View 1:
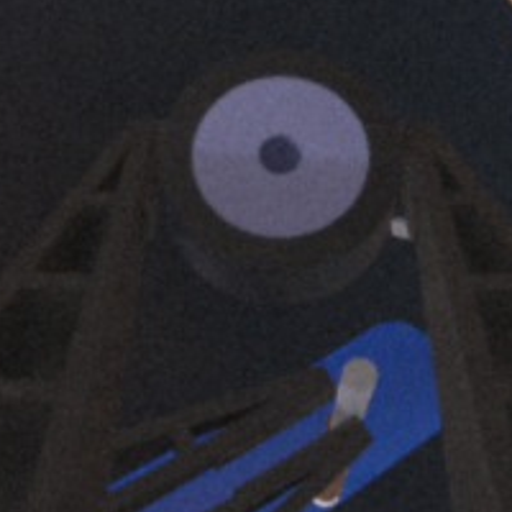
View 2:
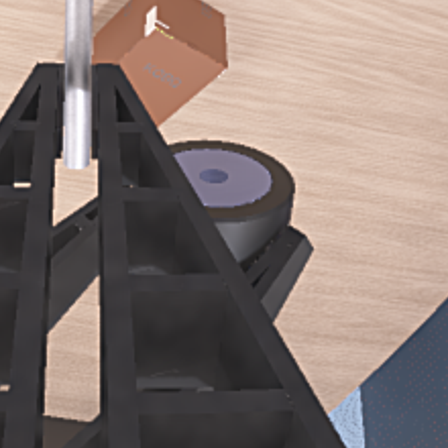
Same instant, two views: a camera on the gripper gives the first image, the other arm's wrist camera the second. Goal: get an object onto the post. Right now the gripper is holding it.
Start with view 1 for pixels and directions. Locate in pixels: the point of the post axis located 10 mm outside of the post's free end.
(363, 359)
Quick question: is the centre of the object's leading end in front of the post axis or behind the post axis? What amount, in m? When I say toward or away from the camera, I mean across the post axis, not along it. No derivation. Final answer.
Behind, 0.0278 m
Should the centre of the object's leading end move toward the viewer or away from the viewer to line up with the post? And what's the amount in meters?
Toward, 0.0278 m
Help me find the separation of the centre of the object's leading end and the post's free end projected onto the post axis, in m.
0.0059 m
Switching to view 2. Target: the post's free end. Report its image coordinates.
(76, 162)
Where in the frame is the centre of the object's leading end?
(213, 176)
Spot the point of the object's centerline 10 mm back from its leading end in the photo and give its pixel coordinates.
(210, 212)
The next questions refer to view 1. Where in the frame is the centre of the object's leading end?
(280, 199)
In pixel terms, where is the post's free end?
(359, 374)
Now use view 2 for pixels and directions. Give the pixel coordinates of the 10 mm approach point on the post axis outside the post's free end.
(75, 201)
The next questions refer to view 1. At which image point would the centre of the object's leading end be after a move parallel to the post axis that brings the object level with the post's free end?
(280, 212)
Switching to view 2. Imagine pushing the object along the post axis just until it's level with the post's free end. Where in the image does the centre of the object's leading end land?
(215, 153)
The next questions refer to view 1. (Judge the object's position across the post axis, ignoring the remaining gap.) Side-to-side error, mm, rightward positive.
-16.5 mm
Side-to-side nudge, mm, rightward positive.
16.5 mm
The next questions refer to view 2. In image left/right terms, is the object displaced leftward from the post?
No
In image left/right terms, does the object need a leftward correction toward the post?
Yes
